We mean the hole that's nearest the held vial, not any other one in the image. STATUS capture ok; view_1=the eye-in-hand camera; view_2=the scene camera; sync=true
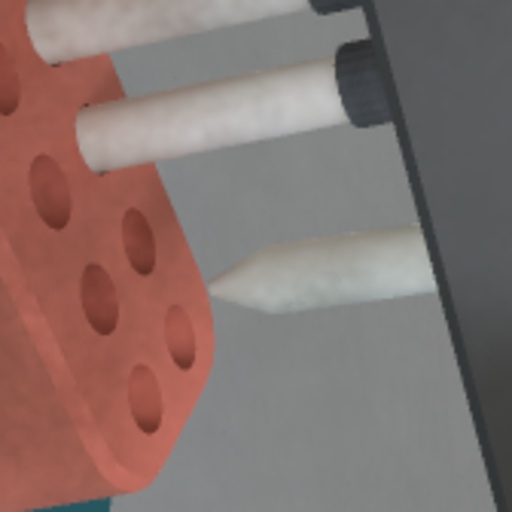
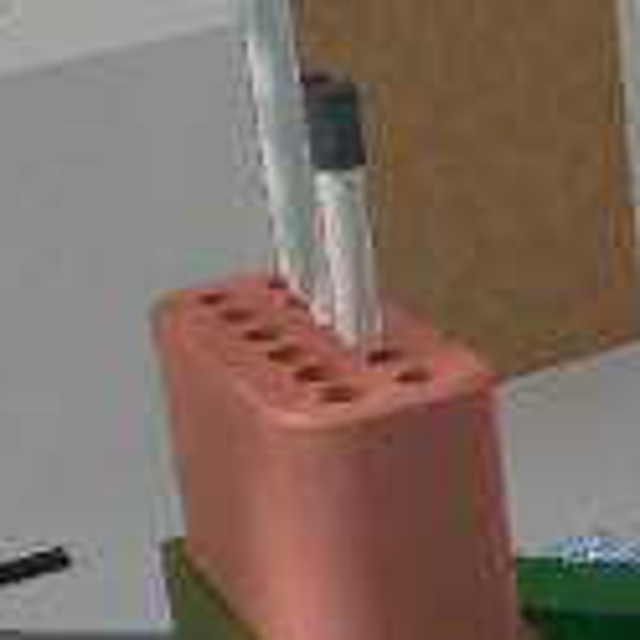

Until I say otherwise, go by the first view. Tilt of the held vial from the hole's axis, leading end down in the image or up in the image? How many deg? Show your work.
Leading end at (212, 288)
20 mm back along its center line: (375, 264)
If it were straight, that would be at (373, 258)
The difference has a component of 6.5 px down in the image
At about 8.71 px/mm, that's 6.5 / 8.71 = 0.7 mm
Its rear end leans asin(0.7 / 20) = 2° that way, so its leading end points up in the image
So: Up, 2°
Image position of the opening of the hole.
(99, 299)
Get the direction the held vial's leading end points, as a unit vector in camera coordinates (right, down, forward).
[-0.98, 0.14, 0.15]
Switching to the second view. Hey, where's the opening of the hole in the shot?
(316, 373)
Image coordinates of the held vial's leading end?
(307, 302)
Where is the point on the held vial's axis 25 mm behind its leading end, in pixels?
(288, 168)
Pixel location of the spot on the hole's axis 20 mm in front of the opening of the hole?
(301, 267)
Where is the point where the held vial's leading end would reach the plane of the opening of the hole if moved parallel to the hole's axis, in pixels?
(317, 375)
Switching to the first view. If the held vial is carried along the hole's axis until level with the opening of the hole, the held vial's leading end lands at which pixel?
(103, 309)
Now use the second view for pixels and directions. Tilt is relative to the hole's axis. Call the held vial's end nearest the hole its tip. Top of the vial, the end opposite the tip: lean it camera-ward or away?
Away
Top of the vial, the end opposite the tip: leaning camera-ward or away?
Camera-ward
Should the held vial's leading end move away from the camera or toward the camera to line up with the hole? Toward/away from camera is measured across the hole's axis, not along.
Away
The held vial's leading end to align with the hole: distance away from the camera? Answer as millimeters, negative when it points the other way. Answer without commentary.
1.2
